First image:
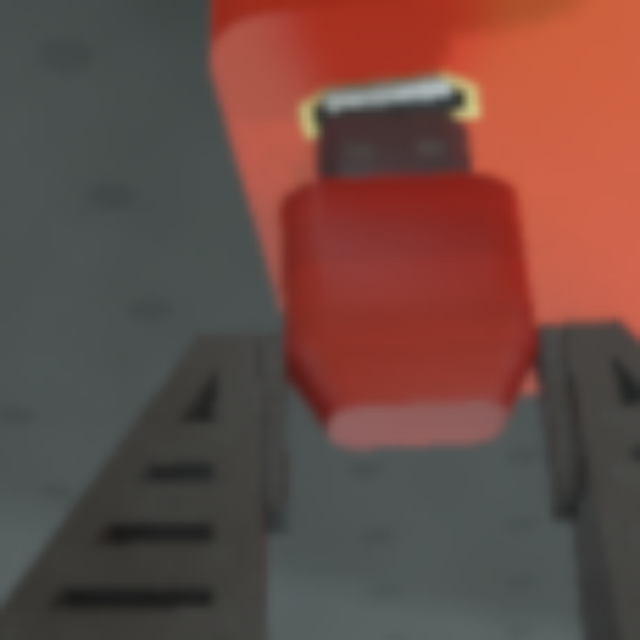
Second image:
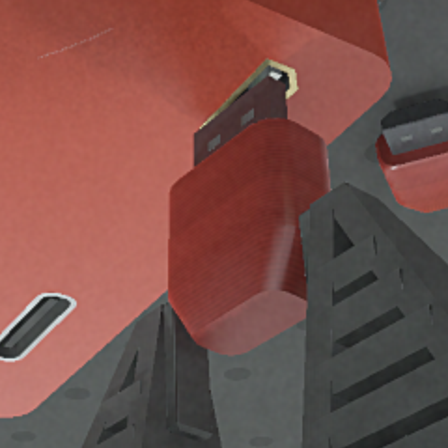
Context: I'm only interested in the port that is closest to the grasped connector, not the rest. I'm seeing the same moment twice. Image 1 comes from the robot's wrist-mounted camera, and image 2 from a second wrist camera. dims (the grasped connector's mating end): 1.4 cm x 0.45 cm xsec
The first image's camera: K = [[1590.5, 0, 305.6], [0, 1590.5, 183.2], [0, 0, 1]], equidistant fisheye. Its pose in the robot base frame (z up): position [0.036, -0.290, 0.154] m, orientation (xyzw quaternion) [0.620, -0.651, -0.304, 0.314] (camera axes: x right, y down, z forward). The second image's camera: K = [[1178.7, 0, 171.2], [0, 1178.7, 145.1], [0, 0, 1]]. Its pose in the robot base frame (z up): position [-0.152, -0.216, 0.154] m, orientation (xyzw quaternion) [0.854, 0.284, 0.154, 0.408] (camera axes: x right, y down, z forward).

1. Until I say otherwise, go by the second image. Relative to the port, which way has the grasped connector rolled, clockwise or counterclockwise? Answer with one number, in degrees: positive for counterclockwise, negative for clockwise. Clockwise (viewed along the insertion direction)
-8
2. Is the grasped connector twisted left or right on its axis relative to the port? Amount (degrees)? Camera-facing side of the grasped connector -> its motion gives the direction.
Right, 8°
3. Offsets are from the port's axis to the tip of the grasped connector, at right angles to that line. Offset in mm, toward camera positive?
0.8 mm
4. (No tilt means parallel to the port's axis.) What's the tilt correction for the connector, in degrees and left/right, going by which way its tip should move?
2° left
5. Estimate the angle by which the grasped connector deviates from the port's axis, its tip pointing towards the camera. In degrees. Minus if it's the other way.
-1
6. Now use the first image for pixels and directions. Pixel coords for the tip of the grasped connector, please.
(390, 126)
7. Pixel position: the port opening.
(388, 103)
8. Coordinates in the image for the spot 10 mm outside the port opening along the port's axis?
(395, 190)
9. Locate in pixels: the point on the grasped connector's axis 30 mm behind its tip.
(417, 422)
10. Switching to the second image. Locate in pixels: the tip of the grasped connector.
(243, 111)
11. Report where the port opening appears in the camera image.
(251, 104)
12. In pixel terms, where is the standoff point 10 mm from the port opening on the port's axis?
(257, 168)
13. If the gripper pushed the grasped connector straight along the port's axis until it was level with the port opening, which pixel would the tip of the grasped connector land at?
(242, 101)
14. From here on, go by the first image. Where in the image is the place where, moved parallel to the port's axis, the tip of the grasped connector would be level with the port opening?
(389, 112)
